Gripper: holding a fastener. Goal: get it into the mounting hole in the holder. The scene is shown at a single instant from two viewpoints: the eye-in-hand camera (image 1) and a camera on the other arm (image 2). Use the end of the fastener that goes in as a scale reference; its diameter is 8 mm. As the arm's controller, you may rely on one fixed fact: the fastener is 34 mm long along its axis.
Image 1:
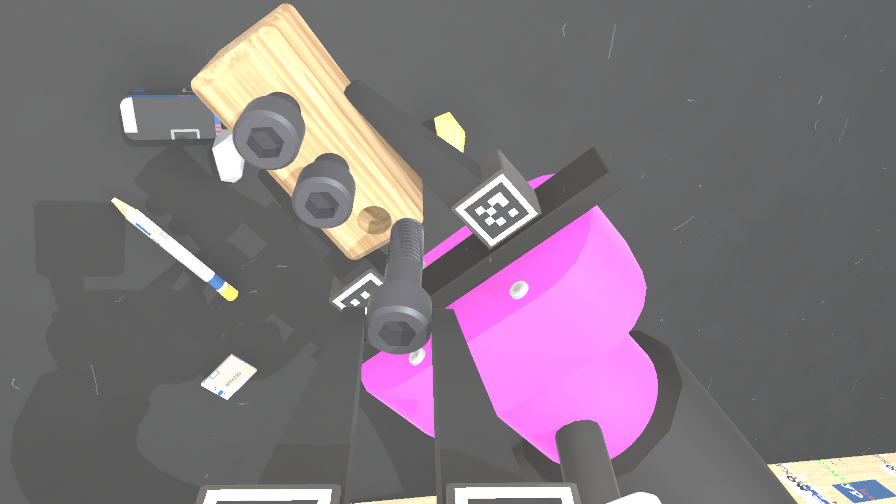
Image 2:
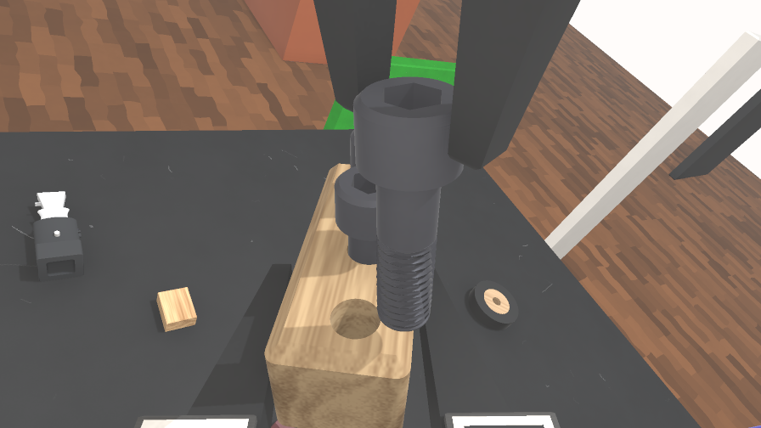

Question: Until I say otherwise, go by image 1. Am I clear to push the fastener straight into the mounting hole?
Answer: Not yet. Swing the fastener's rear end 3° right, pivoting on its leading end. Shift the fastener 8.1 mm left and 2.1 mm to the far side. Then guide it straight in.
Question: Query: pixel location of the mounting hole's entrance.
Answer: (374, 220)
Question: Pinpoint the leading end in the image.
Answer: (408, 231)
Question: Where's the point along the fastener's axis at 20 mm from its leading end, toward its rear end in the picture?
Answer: (402, 286)
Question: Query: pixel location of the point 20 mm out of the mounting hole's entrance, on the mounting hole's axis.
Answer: (369, 271)
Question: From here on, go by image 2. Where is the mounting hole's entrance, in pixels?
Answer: (355, 318)
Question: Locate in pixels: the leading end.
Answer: (403, 312)
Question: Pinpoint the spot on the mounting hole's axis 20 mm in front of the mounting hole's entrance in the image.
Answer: (356, 224)
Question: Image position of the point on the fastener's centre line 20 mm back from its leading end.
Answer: (407, 201)
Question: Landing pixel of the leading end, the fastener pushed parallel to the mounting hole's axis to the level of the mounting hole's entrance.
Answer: (400, 340)
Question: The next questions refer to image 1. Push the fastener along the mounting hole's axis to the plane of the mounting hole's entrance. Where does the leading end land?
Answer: (408, 215)
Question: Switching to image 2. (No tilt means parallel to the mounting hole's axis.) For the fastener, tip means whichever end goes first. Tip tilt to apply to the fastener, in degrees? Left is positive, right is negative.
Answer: +2°
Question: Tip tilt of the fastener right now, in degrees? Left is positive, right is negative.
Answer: -2°
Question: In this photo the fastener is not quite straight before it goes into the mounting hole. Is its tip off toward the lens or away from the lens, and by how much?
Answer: Toward the lens, 2°
